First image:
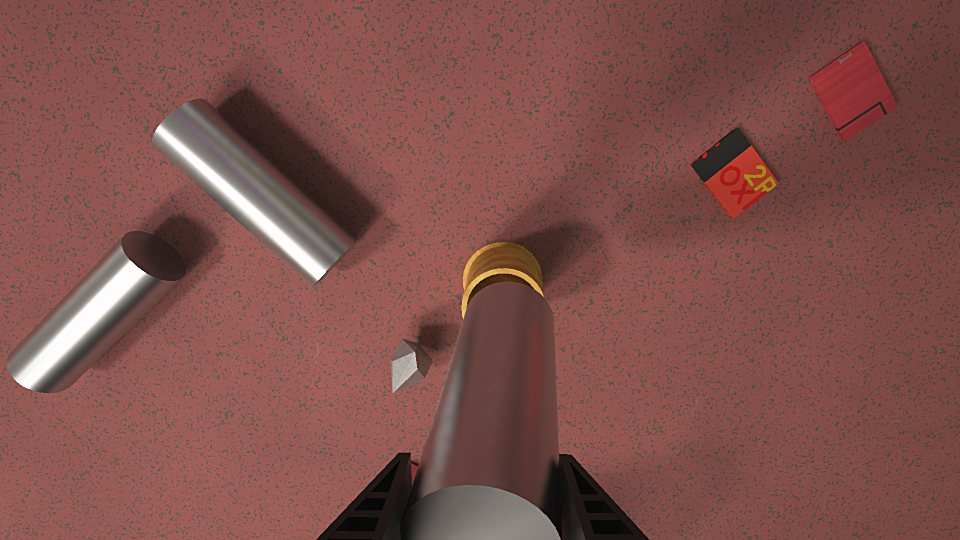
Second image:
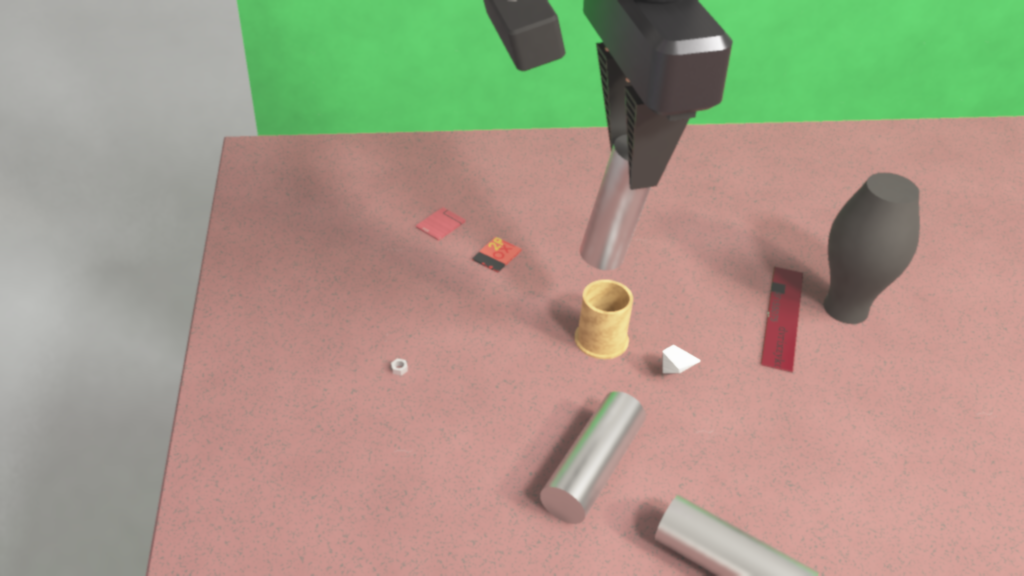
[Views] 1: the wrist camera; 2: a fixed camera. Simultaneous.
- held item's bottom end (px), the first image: (508, 322)
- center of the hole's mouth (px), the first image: (503, 308)
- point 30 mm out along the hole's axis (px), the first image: (504, 337)
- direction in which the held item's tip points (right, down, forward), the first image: [0.11, -0.39, 0.92]
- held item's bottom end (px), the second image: (601, 254)
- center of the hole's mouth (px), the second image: (608, 296)
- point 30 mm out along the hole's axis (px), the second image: (613, 263)
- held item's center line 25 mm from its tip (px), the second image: (611, 225)
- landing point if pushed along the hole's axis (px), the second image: (595, 297)
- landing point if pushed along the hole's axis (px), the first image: (507, 288)
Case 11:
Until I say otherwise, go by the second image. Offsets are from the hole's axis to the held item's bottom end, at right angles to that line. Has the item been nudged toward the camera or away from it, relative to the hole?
Toward it
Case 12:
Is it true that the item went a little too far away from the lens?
No
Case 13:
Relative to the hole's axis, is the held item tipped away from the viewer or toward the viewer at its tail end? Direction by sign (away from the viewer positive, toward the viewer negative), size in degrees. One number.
-1
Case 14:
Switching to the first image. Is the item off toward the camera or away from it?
toward
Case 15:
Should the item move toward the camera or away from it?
away
